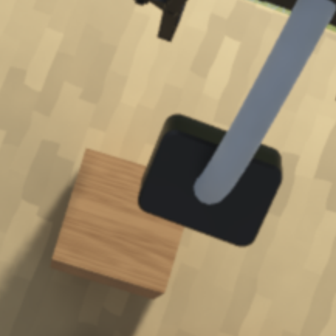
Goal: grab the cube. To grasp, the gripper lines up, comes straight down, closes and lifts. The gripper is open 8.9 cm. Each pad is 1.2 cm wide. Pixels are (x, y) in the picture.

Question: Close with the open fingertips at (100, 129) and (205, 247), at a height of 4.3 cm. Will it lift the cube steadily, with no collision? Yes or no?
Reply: No
